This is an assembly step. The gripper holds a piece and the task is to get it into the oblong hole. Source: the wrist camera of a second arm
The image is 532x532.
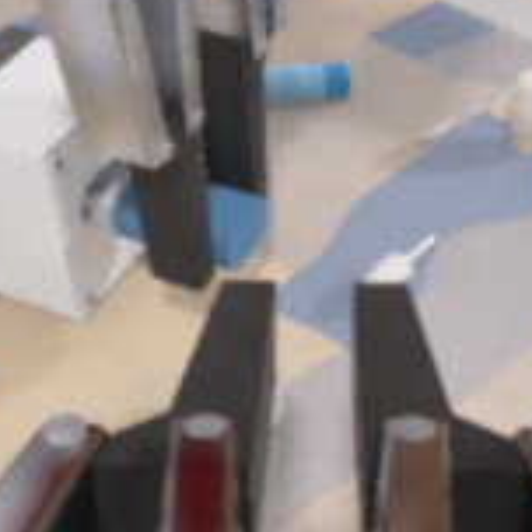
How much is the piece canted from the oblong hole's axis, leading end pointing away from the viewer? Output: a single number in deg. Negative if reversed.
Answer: 0
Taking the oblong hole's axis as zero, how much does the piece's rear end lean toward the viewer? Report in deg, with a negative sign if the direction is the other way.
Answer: 0
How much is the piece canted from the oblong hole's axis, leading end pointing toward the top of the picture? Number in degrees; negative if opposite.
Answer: 0
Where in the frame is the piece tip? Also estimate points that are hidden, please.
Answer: [135, 200]
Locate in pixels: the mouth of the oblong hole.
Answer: [105, 191]
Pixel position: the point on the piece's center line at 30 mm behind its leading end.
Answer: [221, 226]
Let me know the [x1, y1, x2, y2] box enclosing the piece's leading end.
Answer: [111, 165, 157, 236]
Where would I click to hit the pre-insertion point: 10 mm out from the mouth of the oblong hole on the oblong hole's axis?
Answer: [133, 199]
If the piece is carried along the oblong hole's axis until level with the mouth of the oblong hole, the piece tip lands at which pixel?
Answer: [105, 191]
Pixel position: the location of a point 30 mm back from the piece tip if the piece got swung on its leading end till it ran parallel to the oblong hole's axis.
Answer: [221, 226]
